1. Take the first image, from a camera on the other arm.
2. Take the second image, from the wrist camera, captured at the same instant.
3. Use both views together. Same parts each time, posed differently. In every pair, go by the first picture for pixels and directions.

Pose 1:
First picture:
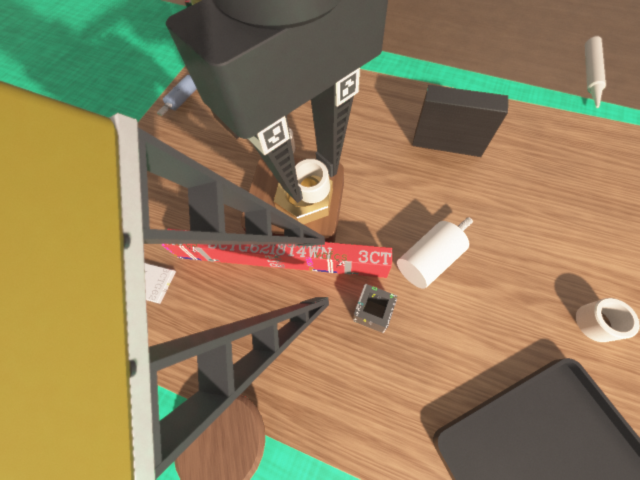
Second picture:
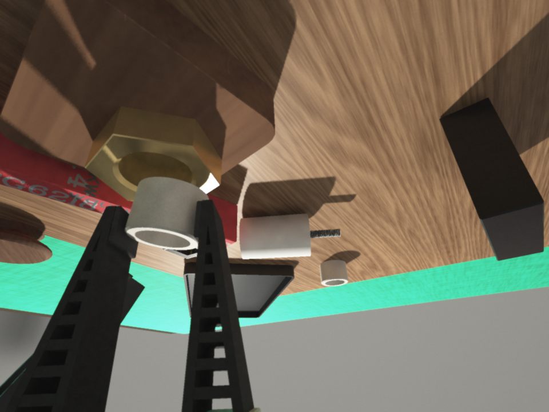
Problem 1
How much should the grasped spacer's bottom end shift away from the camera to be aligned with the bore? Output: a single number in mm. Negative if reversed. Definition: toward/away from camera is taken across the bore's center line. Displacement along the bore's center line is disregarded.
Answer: 2

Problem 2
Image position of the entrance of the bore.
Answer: [303, 190]

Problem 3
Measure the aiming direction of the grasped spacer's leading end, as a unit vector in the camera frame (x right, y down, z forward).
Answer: [0.09, 0.28, 0.96]

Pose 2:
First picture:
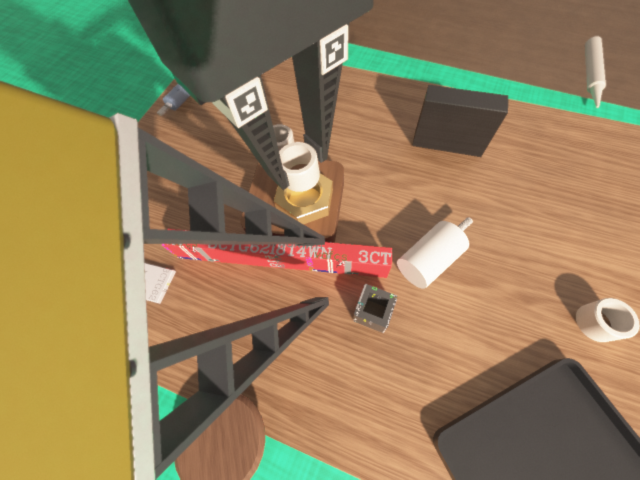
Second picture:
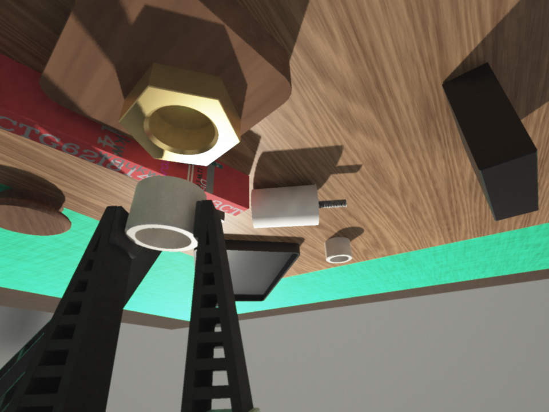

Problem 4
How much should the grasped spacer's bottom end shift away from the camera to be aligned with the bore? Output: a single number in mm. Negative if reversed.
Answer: 7

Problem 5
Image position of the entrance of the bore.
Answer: [303, 190]

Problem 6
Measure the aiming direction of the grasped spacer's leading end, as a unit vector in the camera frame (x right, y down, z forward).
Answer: [0.08, 0.39, 0.92]
